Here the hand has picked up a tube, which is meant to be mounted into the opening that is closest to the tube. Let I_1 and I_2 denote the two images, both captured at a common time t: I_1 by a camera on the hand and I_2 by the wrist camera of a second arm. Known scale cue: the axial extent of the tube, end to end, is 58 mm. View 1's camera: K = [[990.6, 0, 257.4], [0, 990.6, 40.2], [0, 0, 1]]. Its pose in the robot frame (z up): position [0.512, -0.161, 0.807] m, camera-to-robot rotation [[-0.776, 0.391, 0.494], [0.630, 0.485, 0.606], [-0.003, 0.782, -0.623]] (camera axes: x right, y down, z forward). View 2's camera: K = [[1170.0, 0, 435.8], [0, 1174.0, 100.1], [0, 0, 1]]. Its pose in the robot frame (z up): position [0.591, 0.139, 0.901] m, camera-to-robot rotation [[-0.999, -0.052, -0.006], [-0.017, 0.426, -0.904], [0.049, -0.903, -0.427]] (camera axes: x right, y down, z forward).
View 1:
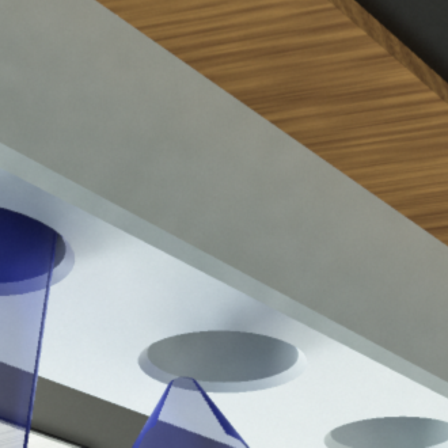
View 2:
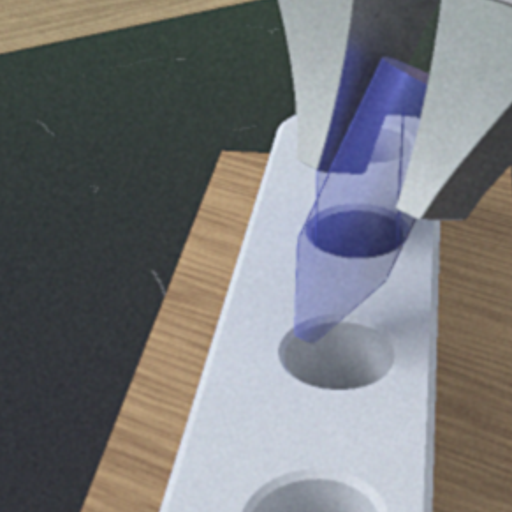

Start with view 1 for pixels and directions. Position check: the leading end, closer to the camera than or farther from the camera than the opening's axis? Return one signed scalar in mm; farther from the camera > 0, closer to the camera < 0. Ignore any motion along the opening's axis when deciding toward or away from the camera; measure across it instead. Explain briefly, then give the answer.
View 1: leading end at x=183, y=389, opening at x=222, y=363
View 2: leading end at x=304, y=336, opening at x=339, y=350
Let g be the gap along the axis, d the offset away from view 1's camera, and s the offset to the right in view 1
s ≈ -5.7 mm
In view 1 it looks 3.7 mm out along the axis: 0.94 g + 0.35 d + 0.01 s = 3.7
In view 2 it looks -7.1 mm across the axis (right is positive): -0.73 d + 0.68 s = -7.1
Solving: g = 2.4 mm, d = 4.4 mm
=> 4.4
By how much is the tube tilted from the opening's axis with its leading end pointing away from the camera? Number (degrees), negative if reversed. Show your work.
If it were straight, the tube would be seen about 71° from end-on
It's seen about 43° from end-on
Its rear end leans 71 - 43 = 28° closer to the camera, so its leading end points farther from the camera
=> 28
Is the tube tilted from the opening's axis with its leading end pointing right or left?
left
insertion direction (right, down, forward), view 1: [0.00, -0.78, 0.62]
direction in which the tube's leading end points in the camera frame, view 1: [-0.12, -0.40, 0.91]
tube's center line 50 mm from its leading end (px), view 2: x=411, y=114
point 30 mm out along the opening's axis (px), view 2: x=342, y=222
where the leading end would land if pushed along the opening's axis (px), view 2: x=304, y=346
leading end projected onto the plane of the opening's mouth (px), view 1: x=183, y=373
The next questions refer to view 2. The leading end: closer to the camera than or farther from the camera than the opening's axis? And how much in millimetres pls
farther, 1.3 mm
